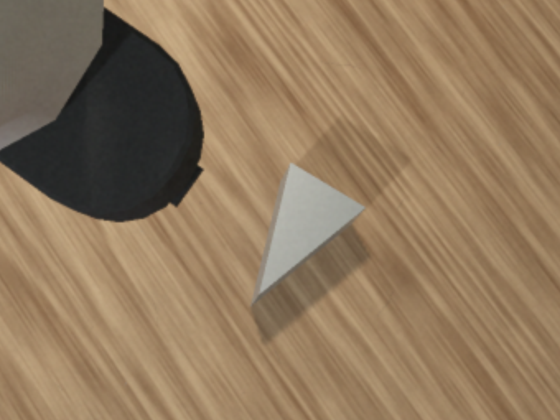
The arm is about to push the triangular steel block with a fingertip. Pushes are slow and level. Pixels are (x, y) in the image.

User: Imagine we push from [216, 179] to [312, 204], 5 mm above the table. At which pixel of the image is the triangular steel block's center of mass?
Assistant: [299, 229]

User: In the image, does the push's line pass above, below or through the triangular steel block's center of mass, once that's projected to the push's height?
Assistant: Above it

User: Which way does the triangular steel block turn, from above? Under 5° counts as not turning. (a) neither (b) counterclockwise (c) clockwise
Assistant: c
